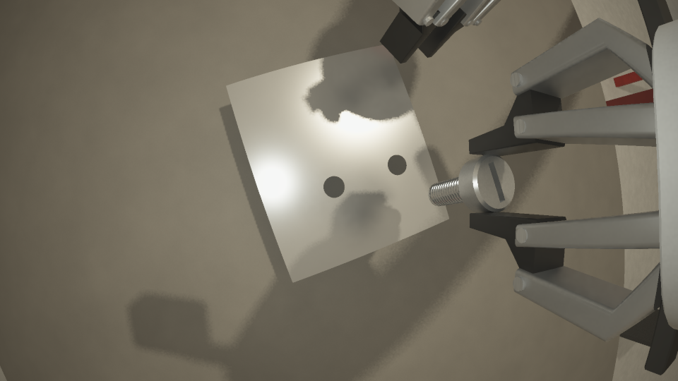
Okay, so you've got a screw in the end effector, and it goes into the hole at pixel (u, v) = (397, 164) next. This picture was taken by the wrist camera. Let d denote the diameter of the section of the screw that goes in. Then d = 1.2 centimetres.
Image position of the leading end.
[437, 194]
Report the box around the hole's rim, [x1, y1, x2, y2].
[387, 154, 406, 175]
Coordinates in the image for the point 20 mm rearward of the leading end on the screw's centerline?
[461, 189]
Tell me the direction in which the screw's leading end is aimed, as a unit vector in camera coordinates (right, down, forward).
[-0.26, 0.12, 0.96]
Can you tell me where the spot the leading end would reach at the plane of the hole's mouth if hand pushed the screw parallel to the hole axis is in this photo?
[407, 195]
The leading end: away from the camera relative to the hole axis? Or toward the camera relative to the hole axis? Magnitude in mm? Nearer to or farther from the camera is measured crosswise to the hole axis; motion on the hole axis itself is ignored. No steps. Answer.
away, 3.8 mm
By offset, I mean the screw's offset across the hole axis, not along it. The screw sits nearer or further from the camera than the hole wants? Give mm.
Further, 3.8 mm.
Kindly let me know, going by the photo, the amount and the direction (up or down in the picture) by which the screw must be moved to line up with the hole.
Up, 18.9 mm
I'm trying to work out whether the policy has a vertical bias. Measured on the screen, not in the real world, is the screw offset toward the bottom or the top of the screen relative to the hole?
Bottom
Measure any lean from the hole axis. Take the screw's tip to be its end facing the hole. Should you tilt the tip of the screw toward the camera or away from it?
away
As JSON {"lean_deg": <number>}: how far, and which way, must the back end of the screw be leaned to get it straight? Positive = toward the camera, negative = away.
{"lean_deg": 4}
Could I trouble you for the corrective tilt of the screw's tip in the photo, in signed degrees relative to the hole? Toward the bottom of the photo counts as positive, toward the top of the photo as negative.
-5°
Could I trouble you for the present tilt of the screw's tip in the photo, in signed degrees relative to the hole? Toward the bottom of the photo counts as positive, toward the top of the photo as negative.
+5°
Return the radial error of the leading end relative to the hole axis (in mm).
19.3 mm
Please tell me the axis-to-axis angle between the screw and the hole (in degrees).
7°
